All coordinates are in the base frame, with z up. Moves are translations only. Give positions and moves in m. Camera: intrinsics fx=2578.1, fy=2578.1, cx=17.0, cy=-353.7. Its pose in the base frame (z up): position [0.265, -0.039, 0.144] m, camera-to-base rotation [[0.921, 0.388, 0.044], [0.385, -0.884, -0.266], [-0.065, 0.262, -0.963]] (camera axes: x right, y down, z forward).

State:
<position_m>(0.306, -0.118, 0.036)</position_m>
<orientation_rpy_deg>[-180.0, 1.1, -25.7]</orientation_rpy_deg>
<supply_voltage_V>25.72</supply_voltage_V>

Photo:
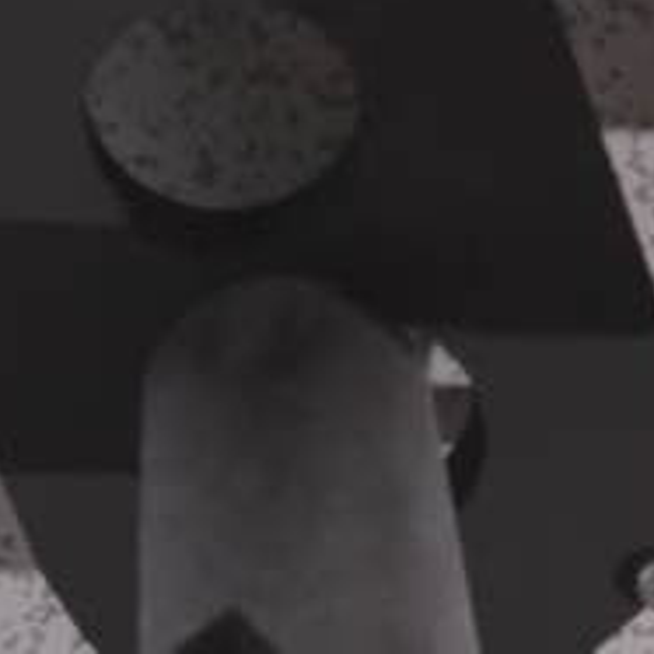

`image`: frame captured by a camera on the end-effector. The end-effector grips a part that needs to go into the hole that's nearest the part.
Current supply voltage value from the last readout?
25.72 V
